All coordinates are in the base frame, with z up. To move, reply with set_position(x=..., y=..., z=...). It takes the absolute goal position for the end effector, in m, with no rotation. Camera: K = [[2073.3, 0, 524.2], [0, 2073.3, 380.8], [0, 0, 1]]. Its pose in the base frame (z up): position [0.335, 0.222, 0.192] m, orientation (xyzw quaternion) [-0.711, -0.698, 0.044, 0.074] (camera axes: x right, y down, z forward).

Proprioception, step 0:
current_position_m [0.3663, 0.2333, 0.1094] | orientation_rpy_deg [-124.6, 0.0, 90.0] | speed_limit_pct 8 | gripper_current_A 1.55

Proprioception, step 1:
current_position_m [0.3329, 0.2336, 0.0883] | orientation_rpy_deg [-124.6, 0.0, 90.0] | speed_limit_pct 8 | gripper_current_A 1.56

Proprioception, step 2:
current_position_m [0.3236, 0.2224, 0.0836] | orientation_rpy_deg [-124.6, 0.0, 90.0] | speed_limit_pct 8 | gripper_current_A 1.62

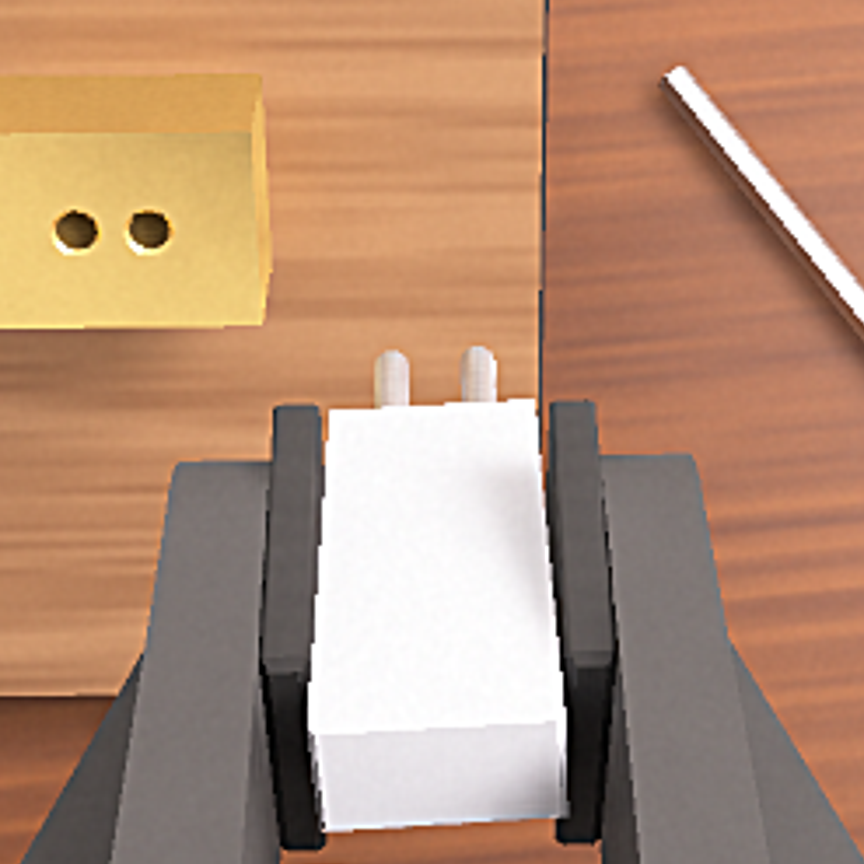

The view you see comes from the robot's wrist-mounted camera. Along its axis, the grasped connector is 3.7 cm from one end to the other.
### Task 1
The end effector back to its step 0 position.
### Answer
set_position(x=0.3663, y=0.2333, z=0.1094)
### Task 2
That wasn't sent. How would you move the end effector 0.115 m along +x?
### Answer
set_position(x=0.4386, y=0.2224, z=0.0836)
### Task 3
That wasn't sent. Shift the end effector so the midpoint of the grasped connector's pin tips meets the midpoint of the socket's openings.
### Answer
set_position(x=0.3103, y=0.2000, z=0.0627)
